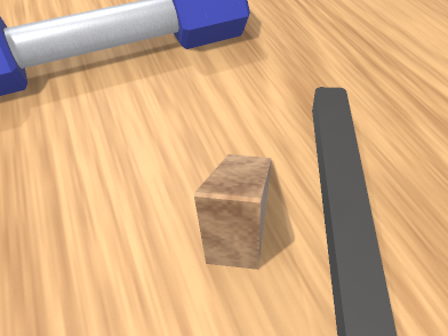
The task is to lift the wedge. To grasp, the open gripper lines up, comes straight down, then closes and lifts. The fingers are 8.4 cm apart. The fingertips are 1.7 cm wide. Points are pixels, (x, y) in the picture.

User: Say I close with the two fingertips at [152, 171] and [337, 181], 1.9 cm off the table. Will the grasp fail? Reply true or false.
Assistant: false
